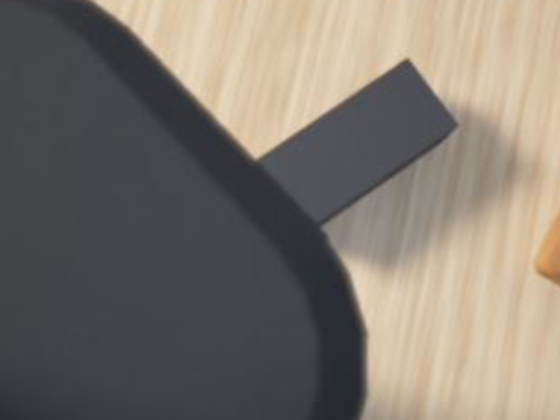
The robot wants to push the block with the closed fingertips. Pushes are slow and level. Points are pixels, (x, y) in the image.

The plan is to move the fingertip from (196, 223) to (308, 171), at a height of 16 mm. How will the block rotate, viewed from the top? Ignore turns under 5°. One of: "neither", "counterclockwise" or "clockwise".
neither
